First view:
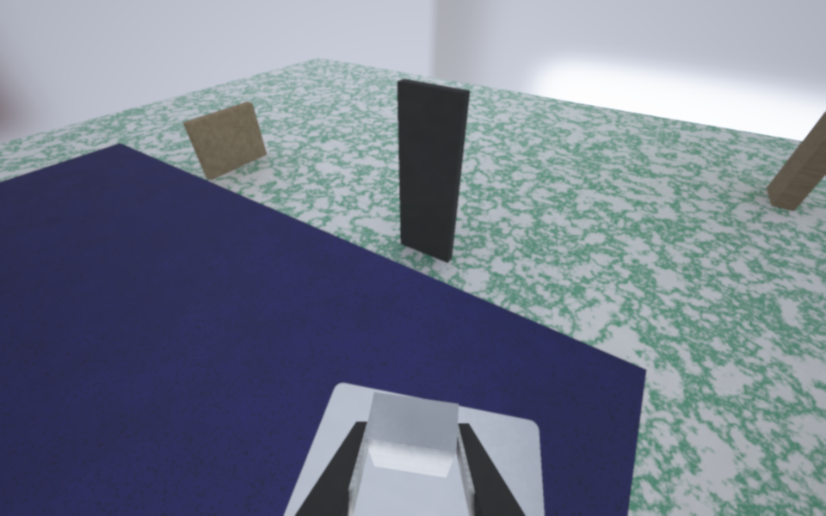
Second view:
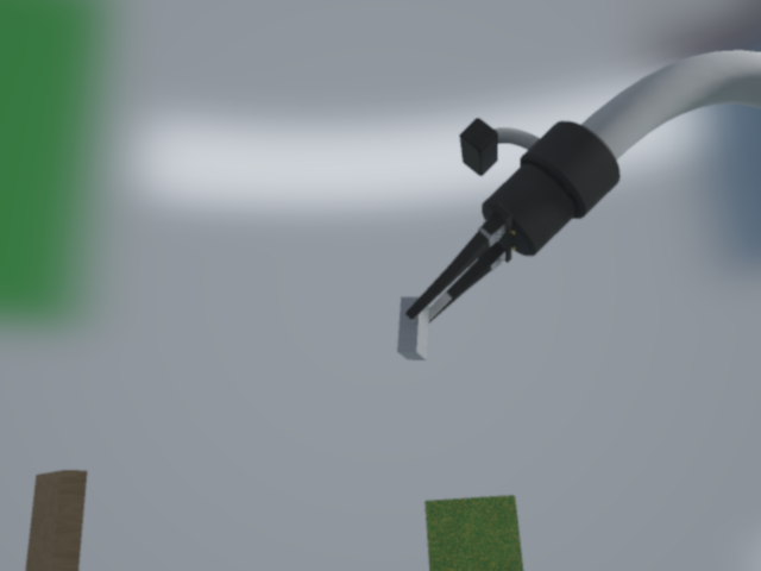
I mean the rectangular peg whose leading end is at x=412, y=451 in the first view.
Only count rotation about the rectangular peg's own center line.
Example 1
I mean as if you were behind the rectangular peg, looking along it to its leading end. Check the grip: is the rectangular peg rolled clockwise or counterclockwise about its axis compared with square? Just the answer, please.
clockwise
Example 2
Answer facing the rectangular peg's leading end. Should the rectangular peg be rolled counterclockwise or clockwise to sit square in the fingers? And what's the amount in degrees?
7.1° clockwise
